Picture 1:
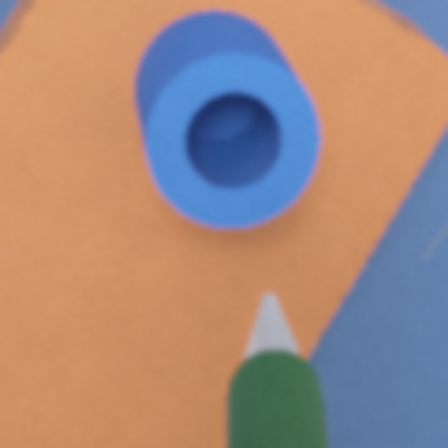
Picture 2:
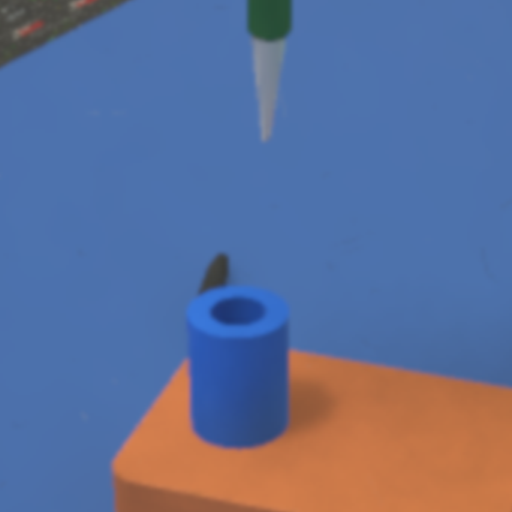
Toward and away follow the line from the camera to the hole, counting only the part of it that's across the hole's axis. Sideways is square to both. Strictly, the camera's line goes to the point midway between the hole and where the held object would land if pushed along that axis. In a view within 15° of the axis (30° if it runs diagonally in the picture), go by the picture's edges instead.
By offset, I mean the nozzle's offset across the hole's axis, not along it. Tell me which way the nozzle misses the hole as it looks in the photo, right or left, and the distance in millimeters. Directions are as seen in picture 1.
Left, 2.7 millimeters

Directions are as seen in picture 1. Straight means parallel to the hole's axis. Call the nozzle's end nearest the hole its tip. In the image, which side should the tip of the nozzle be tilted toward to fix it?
Left

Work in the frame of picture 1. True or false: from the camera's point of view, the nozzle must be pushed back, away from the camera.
False

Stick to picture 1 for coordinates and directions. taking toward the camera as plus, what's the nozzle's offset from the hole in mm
-5.8 mm

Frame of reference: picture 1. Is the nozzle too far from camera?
Yes
